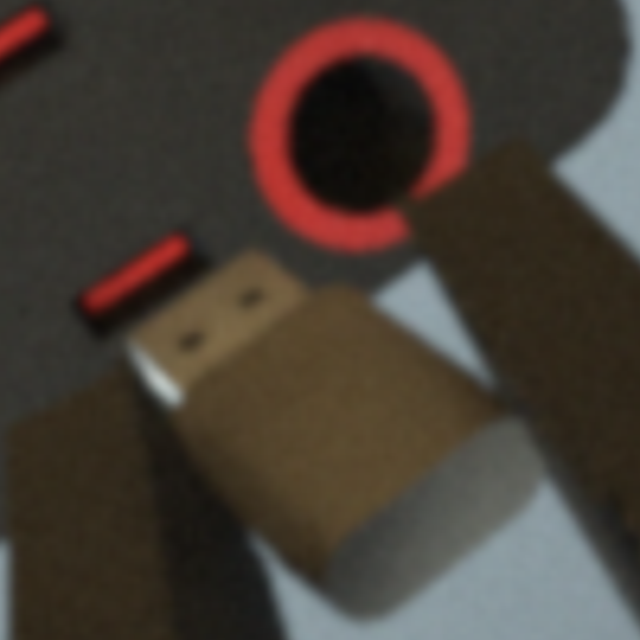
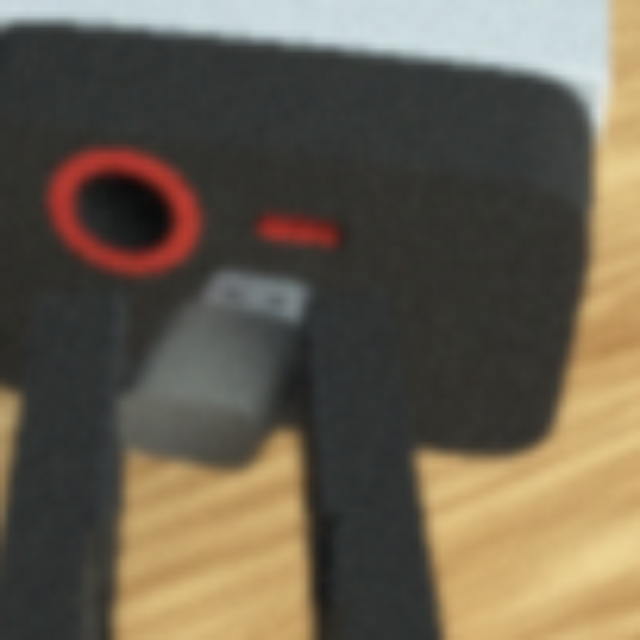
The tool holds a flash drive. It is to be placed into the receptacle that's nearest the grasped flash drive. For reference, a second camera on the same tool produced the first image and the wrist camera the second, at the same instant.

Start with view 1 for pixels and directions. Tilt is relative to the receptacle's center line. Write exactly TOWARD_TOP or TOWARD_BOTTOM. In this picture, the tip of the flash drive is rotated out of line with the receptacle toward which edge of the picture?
TOWARD_TOP

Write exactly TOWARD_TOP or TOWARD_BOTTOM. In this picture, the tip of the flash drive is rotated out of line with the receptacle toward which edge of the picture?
TOWARD_TOP

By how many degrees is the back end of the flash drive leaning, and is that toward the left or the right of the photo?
12°, toward the right.

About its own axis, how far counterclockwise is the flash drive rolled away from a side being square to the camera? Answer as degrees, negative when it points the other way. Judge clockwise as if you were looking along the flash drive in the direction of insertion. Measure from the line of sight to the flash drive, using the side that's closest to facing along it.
-15

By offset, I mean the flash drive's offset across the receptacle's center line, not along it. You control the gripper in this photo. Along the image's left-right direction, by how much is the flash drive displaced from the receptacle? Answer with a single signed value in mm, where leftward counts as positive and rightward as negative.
-2.0 mm
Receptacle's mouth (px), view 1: (143, 283)
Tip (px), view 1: (202, 313)
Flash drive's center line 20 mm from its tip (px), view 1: (329, 426)
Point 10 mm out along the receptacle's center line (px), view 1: (167, 307)
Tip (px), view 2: (264, 294)
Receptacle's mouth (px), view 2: (296, 233)
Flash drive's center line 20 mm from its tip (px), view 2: (221, 371)
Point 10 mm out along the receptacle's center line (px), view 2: (283, 284)
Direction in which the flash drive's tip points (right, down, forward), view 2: [0.27, -0.48, 0.83]
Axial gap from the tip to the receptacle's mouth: 13.3 mm
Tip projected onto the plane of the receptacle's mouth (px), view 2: (283, 226)
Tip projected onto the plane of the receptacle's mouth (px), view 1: (166, 281)

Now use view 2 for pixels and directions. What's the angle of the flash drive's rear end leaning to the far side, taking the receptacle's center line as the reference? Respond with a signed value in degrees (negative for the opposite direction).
-15

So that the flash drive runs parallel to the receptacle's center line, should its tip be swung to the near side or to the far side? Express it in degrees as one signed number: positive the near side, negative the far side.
15
